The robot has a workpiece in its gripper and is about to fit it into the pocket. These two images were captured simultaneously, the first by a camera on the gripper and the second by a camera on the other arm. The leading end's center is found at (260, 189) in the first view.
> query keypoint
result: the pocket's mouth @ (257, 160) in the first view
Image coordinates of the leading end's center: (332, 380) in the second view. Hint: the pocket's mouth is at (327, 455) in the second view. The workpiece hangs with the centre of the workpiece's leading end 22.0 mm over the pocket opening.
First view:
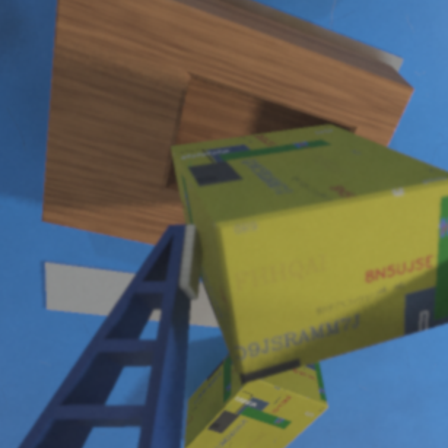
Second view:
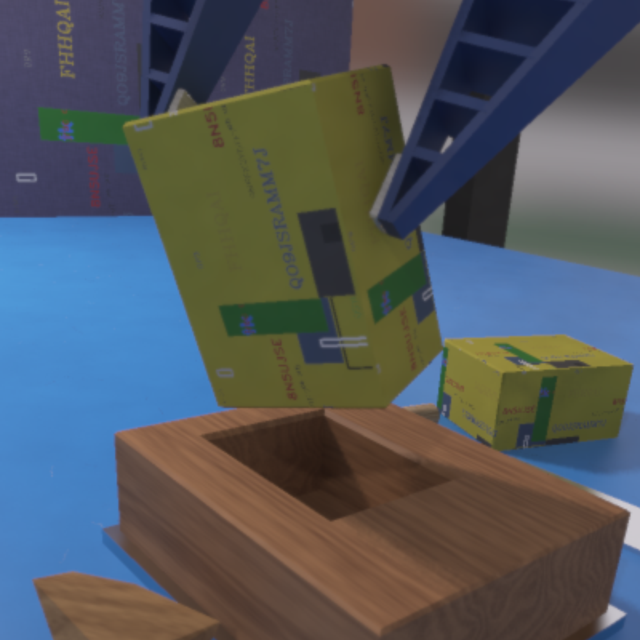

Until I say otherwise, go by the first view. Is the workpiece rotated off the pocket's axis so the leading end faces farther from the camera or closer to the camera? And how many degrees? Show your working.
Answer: Leading end at (260, 189)
50 mm back along its center line: (316, 245)
If it were straight, that would be at (270, 286)
The difference has a component of 30.0 px closer to the camera
At about 3.33 px/mm, that's 30.0 / 3.33 = 9.0 mm
Its back end leans asin(9.0 / 50) = 10° that way, so its leading end points farther from the camera
Final answer: 10° farther
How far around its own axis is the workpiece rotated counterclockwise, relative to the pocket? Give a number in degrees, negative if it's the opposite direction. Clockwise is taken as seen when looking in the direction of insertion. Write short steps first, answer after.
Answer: Across its leading end, its midline runs from (183, 202) to (329, 177)
Matched to the pocket, that would run from (184, 173) to (326, 203)
So it's rolled about 21° counterclockwise
Final answer: 21
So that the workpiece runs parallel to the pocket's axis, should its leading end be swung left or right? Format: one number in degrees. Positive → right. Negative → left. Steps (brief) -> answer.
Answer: Leading end at (260, 189)
50 mm back along its center line: (316, 245)
If it were straight, that would be at (270, 286)
The difference has a component of 49.2 px right
At about 4.17 px/mm, that's 49.2 / 4.17 = 11.8 mm
Its back end leans asin(11.8 / 50) = 14° that way, so its leading end points left
Final answer: 14
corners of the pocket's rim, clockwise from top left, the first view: (190, 77), (351, 129), (311, 226), (165, 190)
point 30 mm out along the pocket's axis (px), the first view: (261, 200)
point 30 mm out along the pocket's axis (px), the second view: (333, 351)
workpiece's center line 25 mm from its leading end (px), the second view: (308, 289)
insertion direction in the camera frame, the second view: [-0.09, 0.91, 0.40]
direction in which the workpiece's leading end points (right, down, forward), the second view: [0.20, 0.87, 0.45]
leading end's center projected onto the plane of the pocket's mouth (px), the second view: (328, 455)
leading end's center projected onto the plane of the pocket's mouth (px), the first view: (257, 160)
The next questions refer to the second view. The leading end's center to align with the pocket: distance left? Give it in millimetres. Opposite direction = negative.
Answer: 0.2
